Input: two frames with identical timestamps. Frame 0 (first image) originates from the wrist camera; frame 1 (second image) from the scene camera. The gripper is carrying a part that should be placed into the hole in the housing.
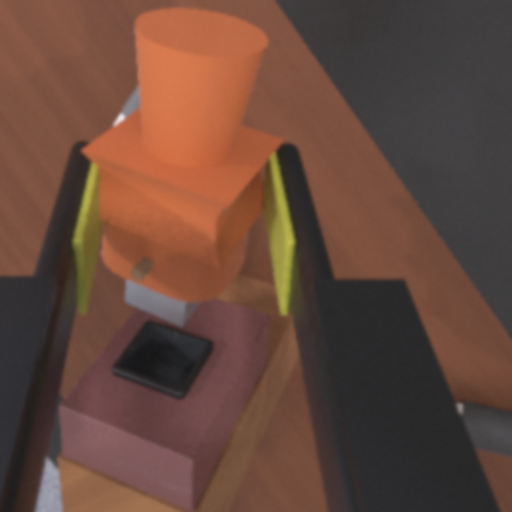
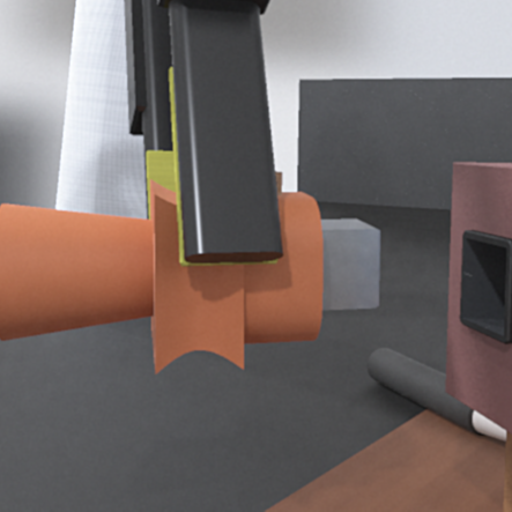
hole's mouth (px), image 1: (163, 354)
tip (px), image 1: (168, 296)
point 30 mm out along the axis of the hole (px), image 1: (163, 271)
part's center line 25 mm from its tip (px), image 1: (177, 220)
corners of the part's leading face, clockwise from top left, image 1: (156, 268), (208, 290), (181, 327), (126, 302)
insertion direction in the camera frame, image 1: [-0.01, 0.91, 0.42]
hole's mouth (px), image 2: (483, 284)
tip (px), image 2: (369, 261)
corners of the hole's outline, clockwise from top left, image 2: (465, 237), (506, 247), (503, 336), (462, 317)
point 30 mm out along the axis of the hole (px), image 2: (361, 289)
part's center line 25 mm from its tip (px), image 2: (258, 264)
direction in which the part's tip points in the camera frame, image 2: [0.97, -0.01, 0.24]
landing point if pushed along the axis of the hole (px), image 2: (475, 258)
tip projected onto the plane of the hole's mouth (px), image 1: (168, 371)
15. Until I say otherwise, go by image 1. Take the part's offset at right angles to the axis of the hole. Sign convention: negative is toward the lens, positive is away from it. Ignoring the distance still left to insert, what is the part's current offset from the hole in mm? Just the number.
-6.7
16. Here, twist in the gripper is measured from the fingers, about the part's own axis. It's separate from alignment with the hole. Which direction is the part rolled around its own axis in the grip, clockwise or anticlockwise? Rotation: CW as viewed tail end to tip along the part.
clockwise
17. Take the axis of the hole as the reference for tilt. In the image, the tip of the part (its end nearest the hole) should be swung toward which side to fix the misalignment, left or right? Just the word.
right
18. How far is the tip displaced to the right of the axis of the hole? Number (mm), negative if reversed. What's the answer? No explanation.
+1.3
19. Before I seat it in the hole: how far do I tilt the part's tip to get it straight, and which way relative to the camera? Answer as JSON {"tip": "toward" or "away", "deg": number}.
{"tip": "toward", "deg": 2}
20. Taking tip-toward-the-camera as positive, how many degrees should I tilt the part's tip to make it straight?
2 degrees
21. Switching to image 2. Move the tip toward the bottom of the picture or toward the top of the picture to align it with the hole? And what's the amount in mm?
6.0 mm down
